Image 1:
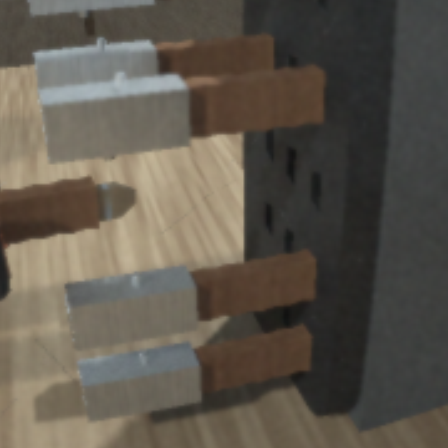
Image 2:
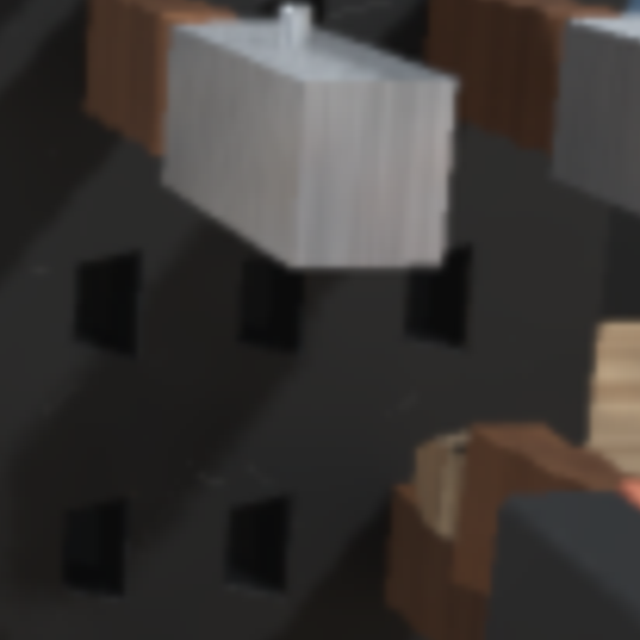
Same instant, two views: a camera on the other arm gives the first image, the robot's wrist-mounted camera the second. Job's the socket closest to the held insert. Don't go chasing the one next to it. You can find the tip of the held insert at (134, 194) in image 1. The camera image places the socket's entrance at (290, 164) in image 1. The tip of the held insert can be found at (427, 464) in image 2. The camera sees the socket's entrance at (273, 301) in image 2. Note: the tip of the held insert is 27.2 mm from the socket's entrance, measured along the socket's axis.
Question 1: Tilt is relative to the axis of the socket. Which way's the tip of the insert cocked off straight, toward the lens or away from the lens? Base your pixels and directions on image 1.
Away
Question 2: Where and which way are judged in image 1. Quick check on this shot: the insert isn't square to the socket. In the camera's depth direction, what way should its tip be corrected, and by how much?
Toward the camera, 6°
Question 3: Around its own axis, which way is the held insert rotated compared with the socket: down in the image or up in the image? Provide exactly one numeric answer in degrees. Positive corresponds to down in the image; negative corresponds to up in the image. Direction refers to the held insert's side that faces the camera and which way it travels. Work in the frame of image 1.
3
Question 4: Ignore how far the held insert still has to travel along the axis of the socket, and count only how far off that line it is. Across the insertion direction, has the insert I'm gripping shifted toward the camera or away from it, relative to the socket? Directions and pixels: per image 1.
It has shifted away from the camera.
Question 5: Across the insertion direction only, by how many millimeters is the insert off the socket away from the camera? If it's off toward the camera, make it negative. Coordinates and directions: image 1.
+2 mm
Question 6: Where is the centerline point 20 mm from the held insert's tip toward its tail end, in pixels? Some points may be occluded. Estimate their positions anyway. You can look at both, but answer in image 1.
(15, 215)
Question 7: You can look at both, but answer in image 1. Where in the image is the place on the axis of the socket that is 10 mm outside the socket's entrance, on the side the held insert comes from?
(235, 172)
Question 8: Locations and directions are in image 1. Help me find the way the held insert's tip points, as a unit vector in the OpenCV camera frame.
[0.92, -0.14, 0.37]
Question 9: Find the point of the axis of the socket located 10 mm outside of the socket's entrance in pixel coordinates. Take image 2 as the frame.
(331, 342)
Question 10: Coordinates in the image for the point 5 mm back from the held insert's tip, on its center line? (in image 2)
(478, 492)
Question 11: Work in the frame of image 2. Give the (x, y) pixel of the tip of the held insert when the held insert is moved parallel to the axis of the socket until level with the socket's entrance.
(254, 333)
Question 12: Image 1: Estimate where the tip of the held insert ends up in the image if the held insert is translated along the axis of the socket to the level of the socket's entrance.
(288, 172)
